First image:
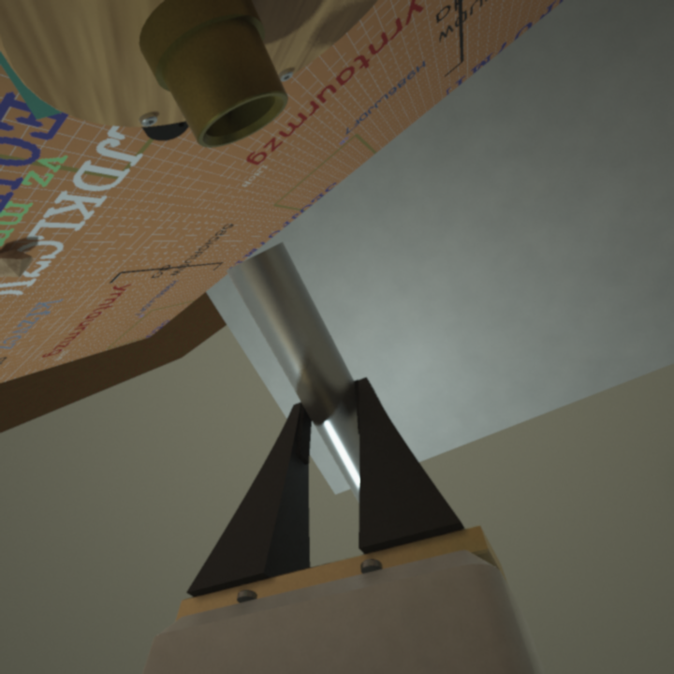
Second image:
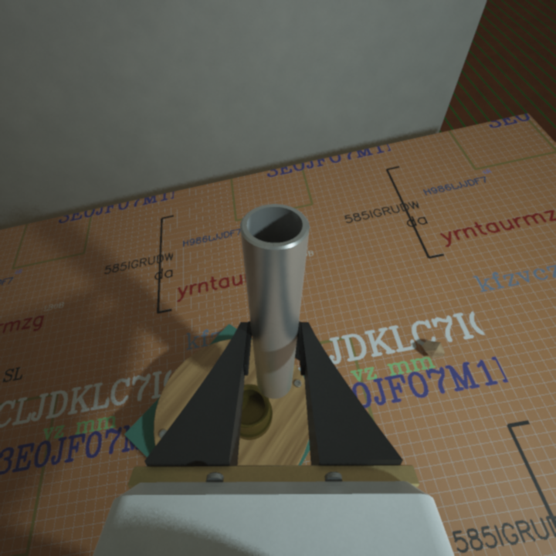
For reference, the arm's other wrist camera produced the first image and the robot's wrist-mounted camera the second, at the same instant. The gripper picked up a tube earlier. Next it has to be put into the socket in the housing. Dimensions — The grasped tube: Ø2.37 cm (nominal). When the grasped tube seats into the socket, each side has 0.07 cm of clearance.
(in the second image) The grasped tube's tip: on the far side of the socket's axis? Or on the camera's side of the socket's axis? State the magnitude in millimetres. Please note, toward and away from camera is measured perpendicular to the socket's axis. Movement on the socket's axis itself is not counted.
far side, 0.7 mm
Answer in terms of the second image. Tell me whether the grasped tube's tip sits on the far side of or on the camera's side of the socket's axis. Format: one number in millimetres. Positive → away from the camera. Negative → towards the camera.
0.7
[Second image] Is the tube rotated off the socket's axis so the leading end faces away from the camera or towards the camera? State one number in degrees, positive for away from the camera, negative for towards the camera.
0.0
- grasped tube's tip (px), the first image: (254, 256)
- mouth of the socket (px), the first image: (243, 122)
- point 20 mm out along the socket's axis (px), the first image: (273, 182)
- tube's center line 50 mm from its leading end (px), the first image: (315, 367)
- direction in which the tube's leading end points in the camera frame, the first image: [-0.44, -0.86, -0.27]
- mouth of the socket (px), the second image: (248, 404)
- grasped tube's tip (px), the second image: (274, 381)
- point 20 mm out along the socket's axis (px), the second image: (246, 395)
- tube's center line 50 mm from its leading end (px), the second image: (274, 345)
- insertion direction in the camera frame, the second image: [-0.01, 0.65, 0.76]
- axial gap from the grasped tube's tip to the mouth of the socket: 38.5 mm
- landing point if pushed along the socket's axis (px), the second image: (274, 400)
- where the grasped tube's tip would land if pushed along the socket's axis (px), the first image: (199, 153)
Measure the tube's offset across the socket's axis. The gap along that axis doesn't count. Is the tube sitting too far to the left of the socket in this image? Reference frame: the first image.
Yes
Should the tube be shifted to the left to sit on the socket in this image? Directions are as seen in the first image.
No
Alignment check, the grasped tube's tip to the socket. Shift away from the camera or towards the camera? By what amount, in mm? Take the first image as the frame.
towards, 8.8 mm
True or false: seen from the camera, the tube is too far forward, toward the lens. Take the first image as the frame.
False
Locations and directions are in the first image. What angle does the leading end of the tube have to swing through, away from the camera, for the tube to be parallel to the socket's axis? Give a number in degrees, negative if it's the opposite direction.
0.0
